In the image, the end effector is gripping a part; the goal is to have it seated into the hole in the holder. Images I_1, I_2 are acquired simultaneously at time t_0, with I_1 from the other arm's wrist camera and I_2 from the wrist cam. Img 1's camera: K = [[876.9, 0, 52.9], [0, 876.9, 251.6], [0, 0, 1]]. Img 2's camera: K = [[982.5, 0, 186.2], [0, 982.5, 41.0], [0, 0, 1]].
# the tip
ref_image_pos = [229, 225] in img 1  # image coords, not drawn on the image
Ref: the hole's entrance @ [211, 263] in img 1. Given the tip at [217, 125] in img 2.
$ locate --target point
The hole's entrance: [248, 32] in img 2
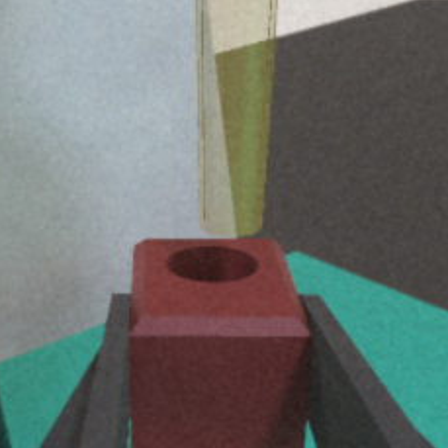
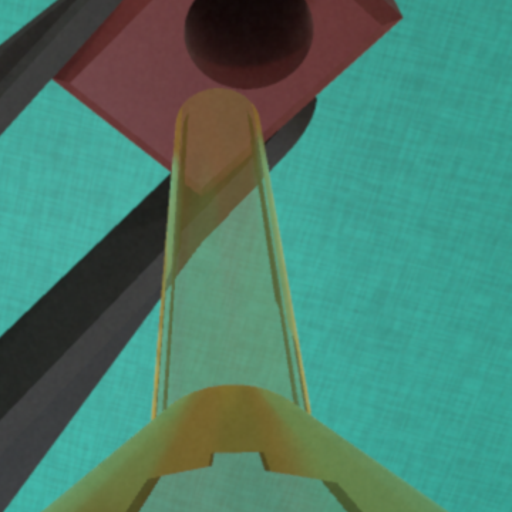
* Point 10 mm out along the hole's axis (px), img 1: [213, 207]
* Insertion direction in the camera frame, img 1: [0.04, 0.93, 0.38]
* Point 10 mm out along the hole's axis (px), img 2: [254, 69]
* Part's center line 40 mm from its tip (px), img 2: [229, 386]
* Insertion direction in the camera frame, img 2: [0.00, -0.42, 0.91]
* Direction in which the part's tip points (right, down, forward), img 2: [0.01, -0.42, 0.91]
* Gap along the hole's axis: 9.7 mm
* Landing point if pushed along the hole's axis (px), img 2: [215, 85]
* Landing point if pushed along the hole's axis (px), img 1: [227, 283]
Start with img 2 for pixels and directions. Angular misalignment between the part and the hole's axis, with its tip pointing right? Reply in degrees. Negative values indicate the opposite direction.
0
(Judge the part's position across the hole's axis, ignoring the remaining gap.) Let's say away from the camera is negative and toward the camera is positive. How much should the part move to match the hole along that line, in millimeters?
+6.8 mm
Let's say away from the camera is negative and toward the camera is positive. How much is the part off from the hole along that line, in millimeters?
-6.8 mm
